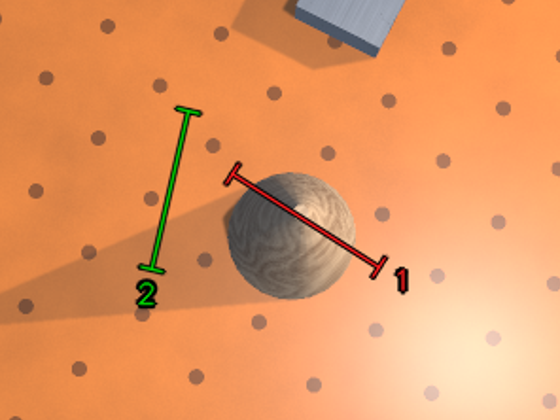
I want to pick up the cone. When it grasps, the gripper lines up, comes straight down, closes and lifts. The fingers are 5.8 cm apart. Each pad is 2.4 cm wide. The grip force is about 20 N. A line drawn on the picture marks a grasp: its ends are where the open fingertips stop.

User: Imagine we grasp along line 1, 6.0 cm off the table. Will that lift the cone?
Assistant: Yes.
